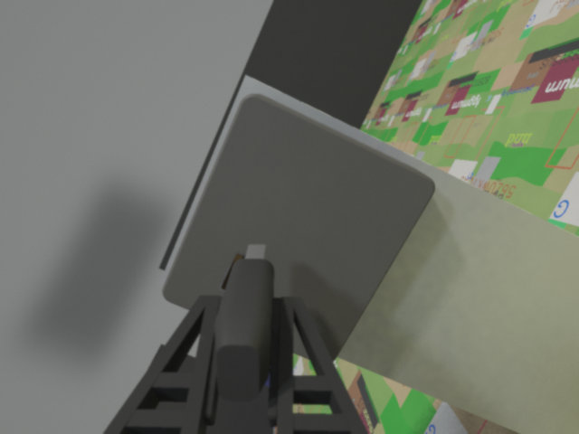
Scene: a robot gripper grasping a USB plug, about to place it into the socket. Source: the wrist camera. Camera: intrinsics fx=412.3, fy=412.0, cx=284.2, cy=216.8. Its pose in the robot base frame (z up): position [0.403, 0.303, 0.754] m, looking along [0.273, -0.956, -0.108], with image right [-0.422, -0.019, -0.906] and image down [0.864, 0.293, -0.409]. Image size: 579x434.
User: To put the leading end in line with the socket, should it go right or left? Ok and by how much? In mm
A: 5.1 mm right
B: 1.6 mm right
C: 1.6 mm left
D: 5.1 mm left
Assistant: D
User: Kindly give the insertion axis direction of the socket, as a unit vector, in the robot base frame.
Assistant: [0.00, -1.00, 0.00]
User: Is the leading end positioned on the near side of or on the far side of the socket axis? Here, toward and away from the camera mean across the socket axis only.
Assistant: Near side
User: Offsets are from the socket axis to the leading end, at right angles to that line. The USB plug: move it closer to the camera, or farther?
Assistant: Farther
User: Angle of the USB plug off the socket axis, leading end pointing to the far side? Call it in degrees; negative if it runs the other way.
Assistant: -1
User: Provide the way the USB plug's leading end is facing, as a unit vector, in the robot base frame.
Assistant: [-0.02, -1.00, 0.01]
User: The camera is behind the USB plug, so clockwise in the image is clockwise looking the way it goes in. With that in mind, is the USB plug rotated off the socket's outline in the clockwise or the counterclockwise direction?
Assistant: It's rotated off in the counterclockwise direction.
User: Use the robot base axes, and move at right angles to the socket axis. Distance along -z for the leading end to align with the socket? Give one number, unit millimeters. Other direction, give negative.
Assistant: -3.3
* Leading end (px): (257, 265)
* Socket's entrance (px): (236, 274)
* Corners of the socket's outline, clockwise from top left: (236, 252), (252, 259), (235, 294), (220, 288)
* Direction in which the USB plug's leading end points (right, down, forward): [0.02, -0.31, 0.95]
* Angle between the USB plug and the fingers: 27°
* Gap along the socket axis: 11.9 mm
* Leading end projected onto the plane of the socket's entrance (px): (261, 248)
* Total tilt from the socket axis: 1°
